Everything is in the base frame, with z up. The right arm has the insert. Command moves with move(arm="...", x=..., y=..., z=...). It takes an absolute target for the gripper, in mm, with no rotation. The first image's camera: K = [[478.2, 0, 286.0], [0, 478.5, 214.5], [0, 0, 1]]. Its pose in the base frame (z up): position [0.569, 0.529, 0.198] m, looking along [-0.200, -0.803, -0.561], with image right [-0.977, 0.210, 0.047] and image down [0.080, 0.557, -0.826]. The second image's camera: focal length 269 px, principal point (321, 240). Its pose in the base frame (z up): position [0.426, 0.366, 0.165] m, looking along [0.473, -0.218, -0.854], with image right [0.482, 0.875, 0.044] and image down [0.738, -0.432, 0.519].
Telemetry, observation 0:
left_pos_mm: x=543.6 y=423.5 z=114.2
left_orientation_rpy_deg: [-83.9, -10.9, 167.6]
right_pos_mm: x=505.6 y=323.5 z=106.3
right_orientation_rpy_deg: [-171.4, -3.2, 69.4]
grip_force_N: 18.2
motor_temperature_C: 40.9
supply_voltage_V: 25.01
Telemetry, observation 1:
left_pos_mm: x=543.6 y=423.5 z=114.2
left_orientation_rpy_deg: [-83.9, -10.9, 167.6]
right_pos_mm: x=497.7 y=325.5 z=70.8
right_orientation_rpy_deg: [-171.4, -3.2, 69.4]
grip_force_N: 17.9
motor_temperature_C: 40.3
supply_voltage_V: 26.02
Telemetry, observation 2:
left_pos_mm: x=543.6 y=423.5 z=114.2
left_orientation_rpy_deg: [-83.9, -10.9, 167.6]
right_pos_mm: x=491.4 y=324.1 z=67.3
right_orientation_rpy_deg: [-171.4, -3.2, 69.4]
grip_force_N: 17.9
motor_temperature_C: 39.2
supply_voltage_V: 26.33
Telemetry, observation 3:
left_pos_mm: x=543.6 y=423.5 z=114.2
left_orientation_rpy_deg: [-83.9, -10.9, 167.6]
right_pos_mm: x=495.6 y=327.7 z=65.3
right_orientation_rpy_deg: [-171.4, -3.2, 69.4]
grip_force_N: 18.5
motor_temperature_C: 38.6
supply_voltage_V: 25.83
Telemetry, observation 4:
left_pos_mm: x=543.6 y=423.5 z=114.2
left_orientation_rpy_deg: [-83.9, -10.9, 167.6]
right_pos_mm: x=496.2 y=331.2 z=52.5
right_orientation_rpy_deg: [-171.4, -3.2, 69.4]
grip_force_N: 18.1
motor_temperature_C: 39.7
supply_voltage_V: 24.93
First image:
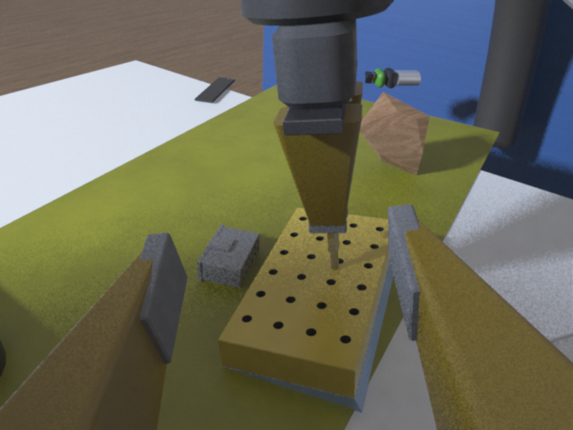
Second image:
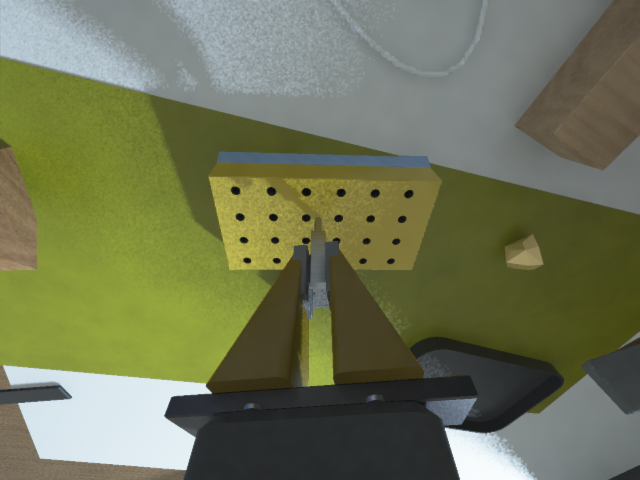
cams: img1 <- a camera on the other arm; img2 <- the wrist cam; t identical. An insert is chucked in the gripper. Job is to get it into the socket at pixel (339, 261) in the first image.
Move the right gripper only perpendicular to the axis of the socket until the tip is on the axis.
move(arm="right", x=491.9, y=325.7, z=52.6)
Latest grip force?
18.1 N
